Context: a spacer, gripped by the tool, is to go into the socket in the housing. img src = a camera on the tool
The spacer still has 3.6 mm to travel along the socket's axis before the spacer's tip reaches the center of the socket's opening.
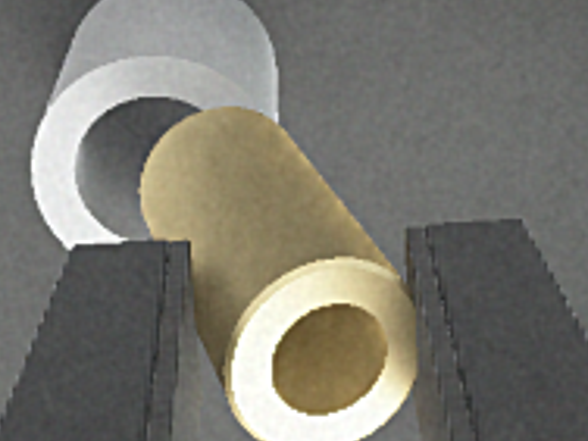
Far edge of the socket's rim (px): [148, 244]
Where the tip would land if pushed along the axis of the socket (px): [222, 166]
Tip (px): [221, 184]
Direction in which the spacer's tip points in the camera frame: [-0.29, -0.23, 0.93]
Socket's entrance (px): [155, 172]

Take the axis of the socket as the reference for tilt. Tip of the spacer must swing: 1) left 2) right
2

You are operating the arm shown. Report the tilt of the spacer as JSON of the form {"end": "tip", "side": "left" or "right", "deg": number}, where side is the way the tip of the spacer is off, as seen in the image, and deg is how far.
{"end": "tip", "side": "left", "deg": 16}
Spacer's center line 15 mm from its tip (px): [271, 266]

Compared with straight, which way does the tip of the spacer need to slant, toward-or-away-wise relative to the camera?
Toward the camera

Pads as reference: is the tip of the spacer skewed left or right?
Left
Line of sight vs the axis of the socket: 26 degrees

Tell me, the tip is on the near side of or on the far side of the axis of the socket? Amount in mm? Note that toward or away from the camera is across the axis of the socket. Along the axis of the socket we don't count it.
1 mm to the near side
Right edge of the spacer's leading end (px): [299, 183]

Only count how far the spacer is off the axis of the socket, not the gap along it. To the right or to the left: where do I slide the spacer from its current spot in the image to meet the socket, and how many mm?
To the left, 6 mm
